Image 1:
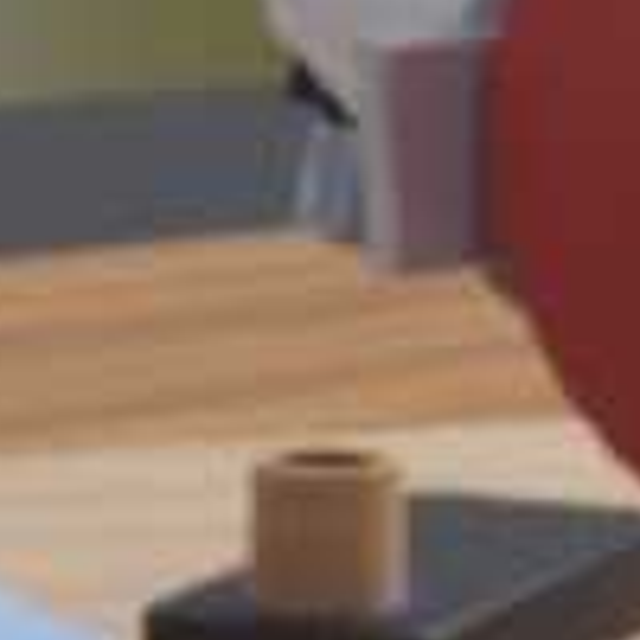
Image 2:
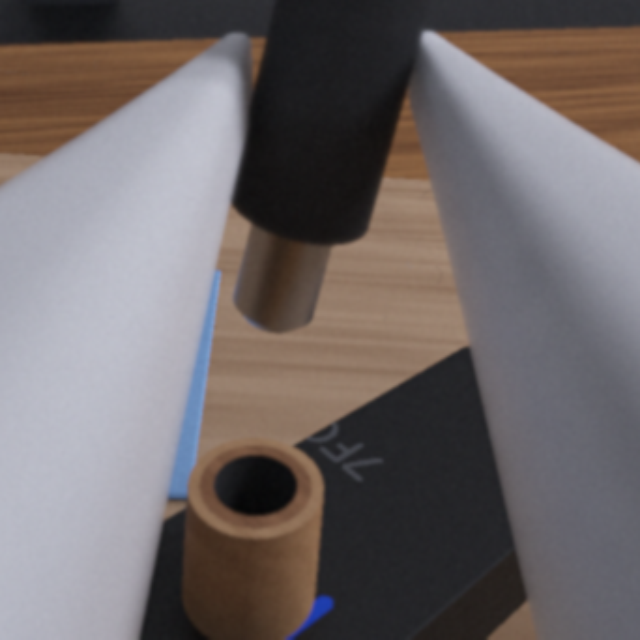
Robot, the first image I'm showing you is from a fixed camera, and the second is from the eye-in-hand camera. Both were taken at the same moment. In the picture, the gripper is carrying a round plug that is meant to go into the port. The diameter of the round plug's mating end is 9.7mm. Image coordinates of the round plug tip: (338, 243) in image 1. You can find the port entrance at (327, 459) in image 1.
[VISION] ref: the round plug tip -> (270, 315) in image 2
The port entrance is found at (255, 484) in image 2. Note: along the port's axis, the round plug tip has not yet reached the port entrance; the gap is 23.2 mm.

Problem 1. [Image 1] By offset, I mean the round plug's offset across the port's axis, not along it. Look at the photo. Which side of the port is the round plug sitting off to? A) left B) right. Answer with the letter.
B
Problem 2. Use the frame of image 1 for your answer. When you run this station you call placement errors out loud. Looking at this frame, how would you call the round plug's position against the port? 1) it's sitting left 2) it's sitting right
2
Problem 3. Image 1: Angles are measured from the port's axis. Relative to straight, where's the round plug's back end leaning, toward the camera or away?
It's leaning away from the camera.
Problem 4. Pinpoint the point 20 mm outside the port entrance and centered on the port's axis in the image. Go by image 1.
(332, 272)
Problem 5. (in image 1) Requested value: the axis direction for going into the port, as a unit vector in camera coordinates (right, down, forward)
[-0.03, 1.00, 0.07]
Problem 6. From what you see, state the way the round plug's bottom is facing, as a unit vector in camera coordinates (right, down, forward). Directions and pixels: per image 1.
[-0.18, 0.98, -0.02]
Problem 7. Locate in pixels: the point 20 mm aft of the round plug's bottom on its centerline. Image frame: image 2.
(311, 158)
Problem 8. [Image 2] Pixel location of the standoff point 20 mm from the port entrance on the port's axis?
(265, 336)
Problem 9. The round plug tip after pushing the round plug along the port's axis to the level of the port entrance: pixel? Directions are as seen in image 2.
(258, 488)
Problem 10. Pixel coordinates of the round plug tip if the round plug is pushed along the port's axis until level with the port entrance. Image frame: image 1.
(333, 460)
